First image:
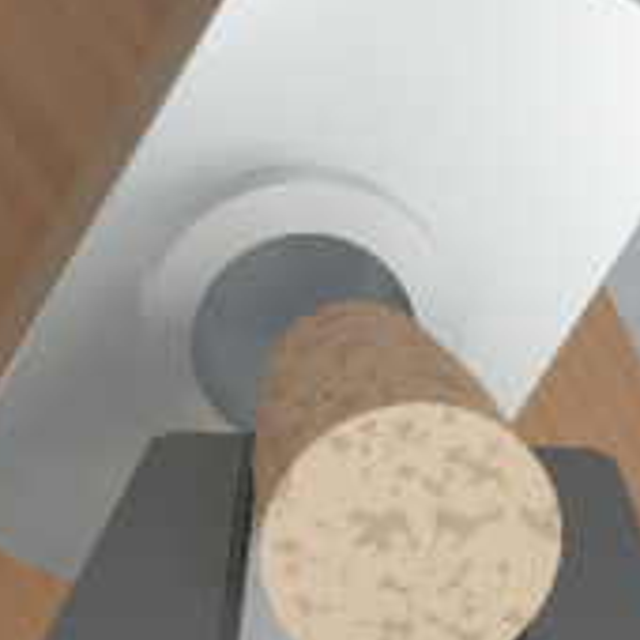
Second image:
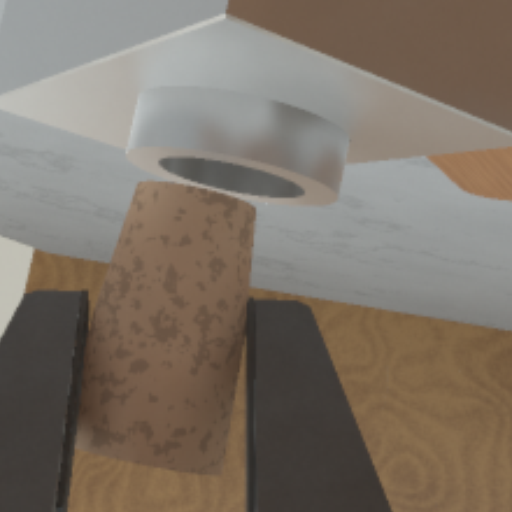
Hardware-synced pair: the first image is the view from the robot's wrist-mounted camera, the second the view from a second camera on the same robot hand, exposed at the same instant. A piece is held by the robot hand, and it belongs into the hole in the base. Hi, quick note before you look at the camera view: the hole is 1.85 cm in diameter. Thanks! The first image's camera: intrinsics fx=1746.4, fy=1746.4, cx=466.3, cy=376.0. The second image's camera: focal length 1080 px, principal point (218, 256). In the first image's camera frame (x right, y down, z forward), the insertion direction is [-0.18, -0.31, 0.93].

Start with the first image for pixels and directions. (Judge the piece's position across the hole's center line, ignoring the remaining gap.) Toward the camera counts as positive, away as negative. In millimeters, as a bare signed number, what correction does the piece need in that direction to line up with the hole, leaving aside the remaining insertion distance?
4
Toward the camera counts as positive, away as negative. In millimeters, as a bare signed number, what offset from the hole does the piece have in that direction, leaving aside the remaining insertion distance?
-4
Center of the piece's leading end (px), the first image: (354, 388)
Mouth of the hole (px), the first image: (305, 343)
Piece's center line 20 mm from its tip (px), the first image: (388, 480)
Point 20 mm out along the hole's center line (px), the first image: (331, 426)
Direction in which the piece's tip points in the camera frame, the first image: [-0.18, -0.31, 0.93]
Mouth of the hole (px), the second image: (231, 178)
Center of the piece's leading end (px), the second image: (196, 197)
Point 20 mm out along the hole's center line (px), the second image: (198, 337)
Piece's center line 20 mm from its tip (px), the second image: (161, 360)
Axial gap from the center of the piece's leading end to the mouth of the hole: 4 mm
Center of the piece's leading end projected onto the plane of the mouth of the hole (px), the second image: (203, 168)
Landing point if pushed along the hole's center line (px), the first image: (349, 374)
